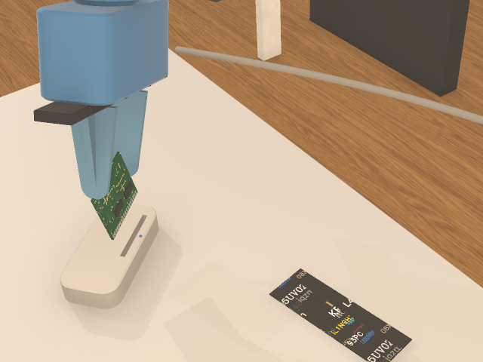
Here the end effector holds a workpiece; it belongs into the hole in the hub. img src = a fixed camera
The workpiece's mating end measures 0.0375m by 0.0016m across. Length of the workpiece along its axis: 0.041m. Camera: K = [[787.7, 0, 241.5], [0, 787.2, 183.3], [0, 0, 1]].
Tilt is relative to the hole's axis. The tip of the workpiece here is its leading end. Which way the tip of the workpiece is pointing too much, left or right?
It points too much to the right.
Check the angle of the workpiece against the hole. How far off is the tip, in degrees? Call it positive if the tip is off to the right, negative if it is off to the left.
+10°
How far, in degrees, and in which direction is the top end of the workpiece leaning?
10° to the left
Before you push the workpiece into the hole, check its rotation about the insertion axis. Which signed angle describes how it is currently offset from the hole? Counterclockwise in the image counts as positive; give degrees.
-5°
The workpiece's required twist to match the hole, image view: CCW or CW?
CCW
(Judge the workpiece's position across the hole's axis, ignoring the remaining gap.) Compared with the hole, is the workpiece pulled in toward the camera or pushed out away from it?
Pushed out
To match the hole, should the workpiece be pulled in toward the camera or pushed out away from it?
Pulled in
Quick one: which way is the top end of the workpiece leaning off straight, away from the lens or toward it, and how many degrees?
Toward the lens, 10°
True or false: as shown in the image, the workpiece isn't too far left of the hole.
False
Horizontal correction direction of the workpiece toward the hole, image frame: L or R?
R
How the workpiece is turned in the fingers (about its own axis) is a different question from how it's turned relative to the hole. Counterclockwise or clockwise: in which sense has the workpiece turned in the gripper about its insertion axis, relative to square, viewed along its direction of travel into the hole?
Clockwise
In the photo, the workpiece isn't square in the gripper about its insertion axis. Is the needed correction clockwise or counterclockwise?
Counterclockwise
